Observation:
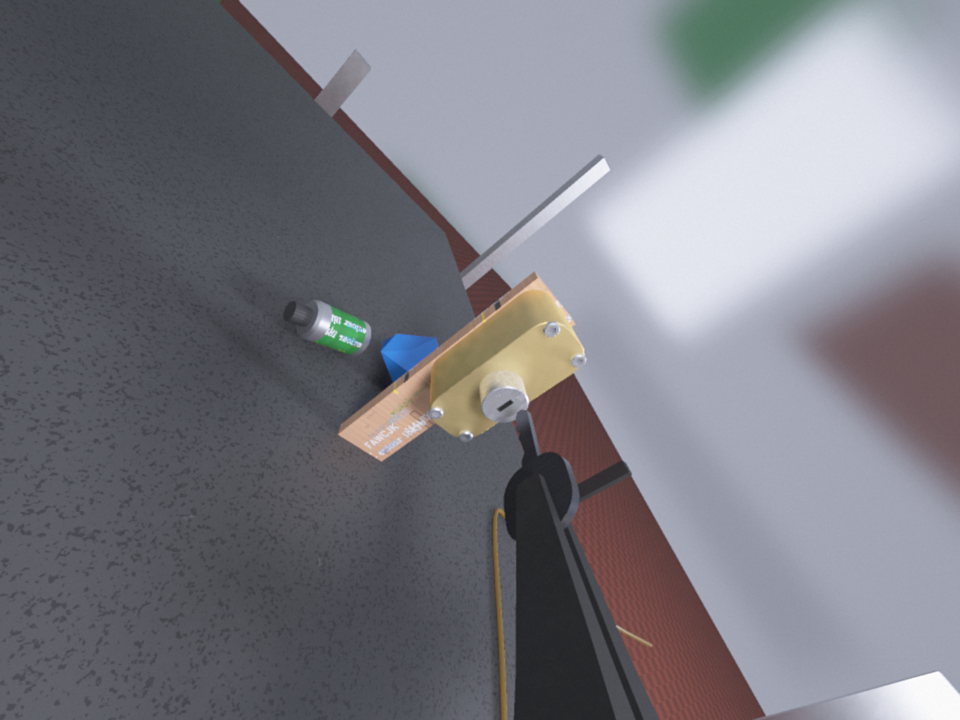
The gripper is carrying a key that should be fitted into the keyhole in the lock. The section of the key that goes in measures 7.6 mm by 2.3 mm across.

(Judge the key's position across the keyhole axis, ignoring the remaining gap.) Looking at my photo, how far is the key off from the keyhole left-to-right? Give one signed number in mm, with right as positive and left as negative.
+5.9 mm
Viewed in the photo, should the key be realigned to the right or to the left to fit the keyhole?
Left
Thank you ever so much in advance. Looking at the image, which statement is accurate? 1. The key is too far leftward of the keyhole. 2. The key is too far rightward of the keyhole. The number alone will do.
2
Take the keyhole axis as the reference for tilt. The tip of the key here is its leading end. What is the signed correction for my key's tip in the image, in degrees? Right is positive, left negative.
-1.6°
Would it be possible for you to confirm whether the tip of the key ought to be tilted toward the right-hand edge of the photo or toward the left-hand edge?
It ought to be tilted toward the left-hand edge.
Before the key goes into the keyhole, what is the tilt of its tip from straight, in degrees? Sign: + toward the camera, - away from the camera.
-2.2°
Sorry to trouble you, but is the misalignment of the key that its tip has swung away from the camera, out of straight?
Yes
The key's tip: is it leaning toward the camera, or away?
away
